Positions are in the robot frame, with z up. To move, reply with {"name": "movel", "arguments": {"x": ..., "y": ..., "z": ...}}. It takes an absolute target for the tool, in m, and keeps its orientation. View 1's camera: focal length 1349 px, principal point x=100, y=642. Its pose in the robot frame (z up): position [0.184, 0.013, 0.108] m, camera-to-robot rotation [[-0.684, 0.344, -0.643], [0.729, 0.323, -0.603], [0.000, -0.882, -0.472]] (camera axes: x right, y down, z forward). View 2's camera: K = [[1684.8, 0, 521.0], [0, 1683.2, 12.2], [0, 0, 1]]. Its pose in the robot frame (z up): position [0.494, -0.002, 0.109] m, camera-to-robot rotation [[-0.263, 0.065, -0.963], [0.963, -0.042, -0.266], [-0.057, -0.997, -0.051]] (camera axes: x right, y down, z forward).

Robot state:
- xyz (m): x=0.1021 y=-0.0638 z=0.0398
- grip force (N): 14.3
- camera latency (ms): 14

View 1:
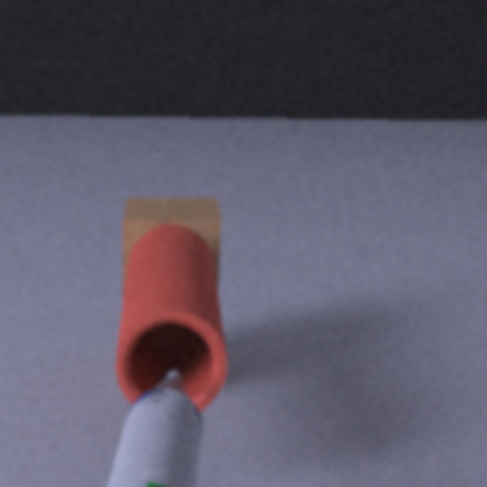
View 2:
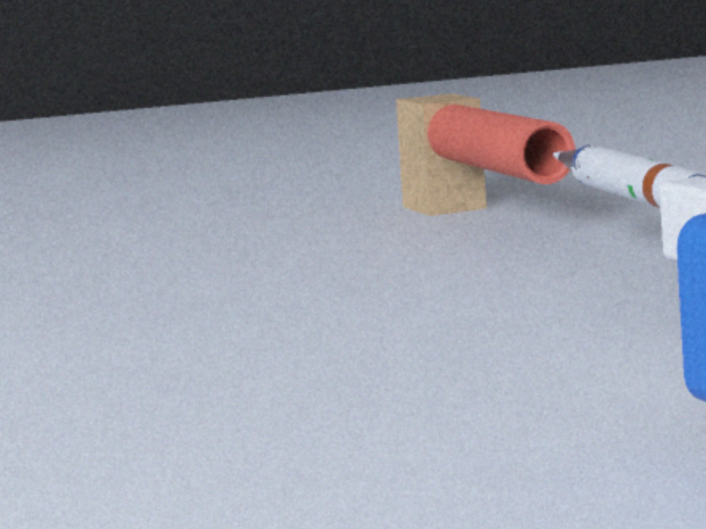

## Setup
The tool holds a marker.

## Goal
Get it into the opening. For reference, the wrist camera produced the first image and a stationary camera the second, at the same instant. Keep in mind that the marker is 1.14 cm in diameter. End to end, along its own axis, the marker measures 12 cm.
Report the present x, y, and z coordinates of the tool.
x=0.1021 y=-0.0638 z=0.0398
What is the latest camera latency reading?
14 ms
